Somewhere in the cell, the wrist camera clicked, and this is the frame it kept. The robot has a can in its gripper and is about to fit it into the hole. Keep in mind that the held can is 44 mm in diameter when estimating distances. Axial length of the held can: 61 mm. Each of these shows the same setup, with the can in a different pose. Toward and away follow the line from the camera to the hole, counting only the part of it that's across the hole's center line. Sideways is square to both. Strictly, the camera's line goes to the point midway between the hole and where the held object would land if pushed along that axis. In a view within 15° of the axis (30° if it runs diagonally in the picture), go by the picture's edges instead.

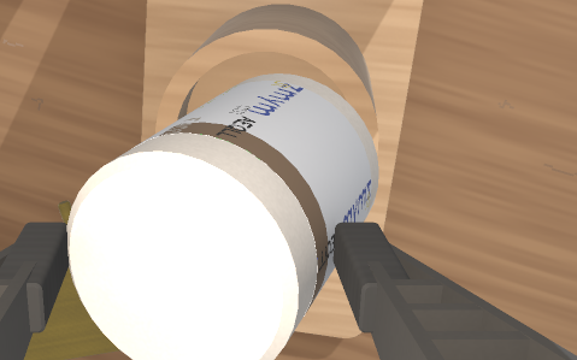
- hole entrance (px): (264, 142)
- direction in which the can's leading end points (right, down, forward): [0.41, -0.37, 0.83]

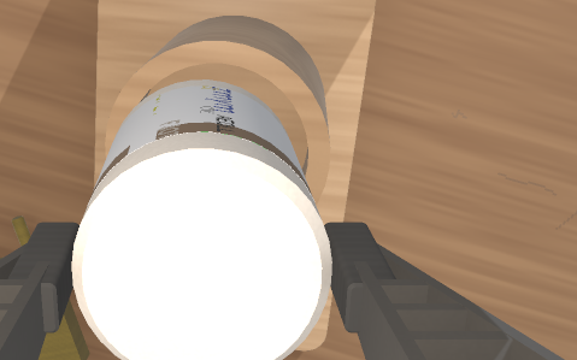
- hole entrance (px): (215, 155)
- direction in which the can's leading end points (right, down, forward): [0.00, -0.35, 0.94]

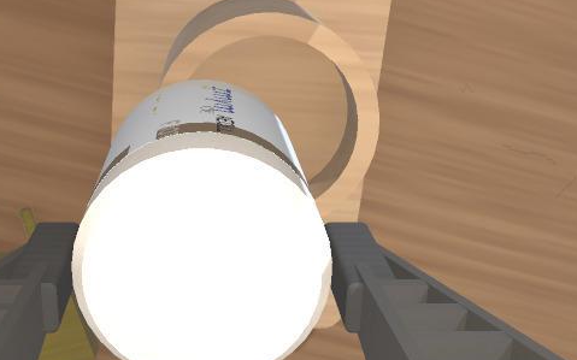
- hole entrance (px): (265, 128)
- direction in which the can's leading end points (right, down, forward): [0.00, -0.35, 0.94]

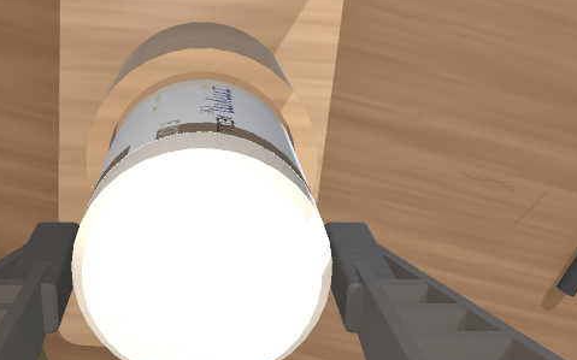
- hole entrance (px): (201, 164)
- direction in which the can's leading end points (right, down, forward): [0.00, -0.35, 0.94]

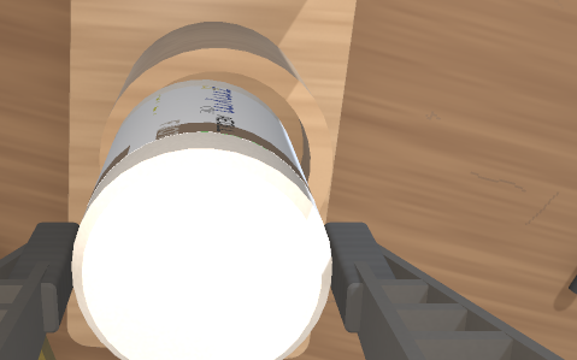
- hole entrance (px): (215, 165)
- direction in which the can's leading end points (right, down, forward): [0.00, -0.35, 0.94]

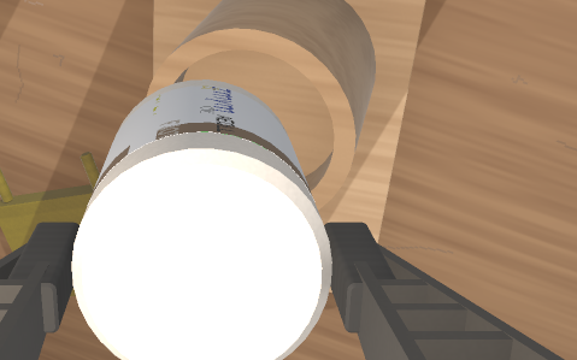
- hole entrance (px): (245, 134)
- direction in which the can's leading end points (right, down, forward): [0.00, -0.35, 0.94]

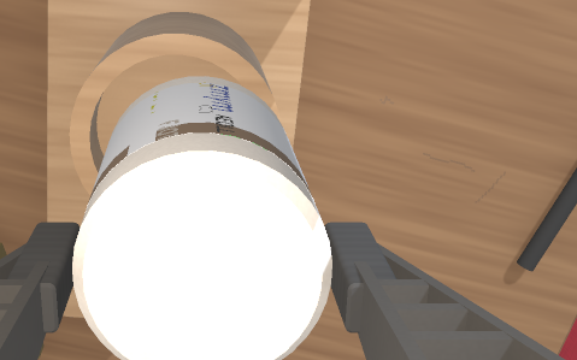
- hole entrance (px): (175, 141)
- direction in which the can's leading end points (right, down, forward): [-0.01, -0.37, 0.93]
